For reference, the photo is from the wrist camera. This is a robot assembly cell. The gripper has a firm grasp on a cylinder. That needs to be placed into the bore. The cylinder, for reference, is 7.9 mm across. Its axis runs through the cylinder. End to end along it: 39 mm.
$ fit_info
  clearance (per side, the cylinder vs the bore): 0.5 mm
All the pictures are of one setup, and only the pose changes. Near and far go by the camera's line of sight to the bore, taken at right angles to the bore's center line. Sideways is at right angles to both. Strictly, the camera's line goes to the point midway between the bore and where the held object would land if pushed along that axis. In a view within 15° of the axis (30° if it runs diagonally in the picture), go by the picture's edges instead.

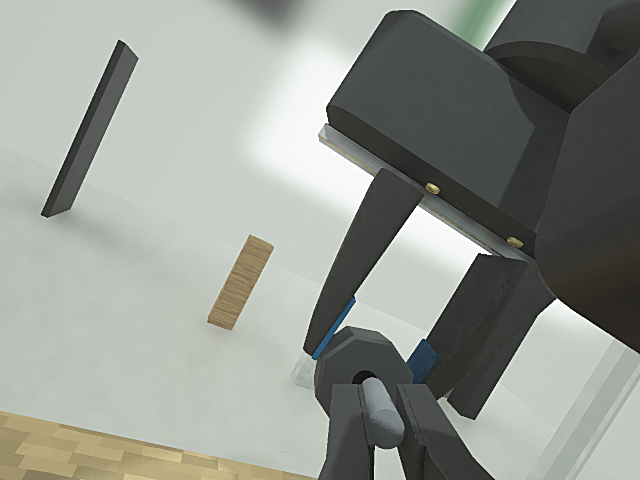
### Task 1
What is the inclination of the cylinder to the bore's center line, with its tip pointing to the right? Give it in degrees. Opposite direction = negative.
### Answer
3

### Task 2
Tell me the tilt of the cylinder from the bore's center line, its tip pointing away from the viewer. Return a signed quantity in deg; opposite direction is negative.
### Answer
9
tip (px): (372, 390)

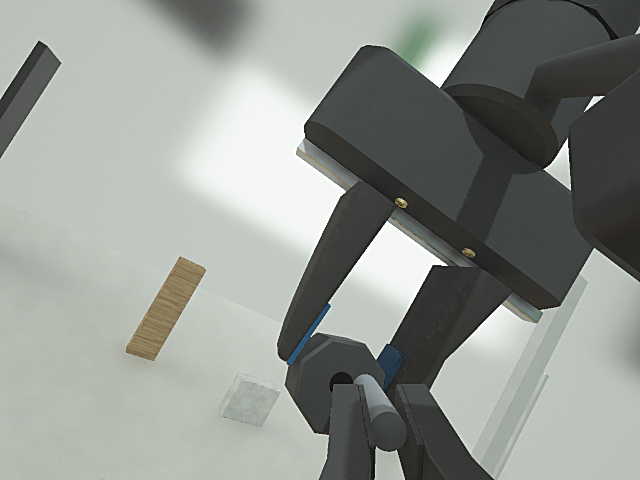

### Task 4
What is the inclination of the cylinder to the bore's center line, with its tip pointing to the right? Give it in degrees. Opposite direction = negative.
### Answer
13

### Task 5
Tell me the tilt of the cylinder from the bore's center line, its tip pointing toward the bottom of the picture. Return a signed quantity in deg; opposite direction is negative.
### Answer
0
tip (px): (365, 387)

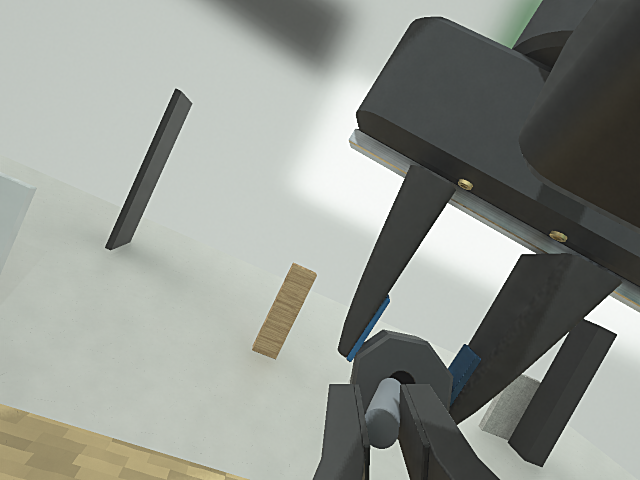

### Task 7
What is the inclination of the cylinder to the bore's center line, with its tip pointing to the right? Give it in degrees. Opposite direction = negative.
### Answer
10

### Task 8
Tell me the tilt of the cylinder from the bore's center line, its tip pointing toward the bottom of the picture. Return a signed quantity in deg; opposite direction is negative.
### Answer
1
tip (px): (390, 391)

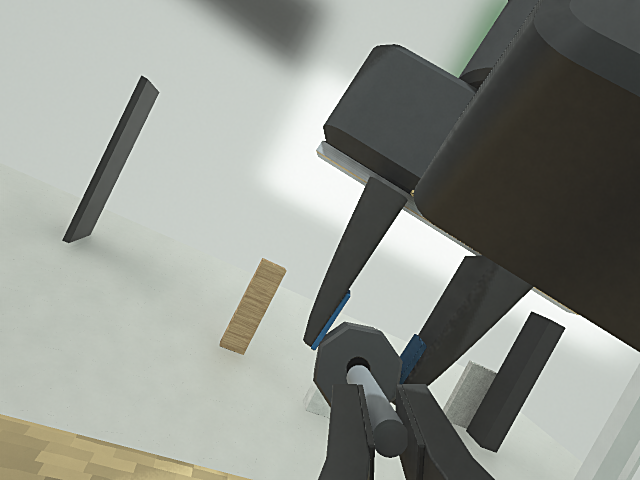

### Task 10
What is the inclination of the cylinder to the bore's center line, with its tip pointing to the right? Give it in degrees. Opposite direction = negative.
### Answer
-4

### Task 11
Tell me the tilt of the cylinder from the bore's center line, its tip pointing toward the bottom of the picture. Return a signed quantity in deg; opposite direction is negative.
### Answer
-6
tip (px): (358, 377)
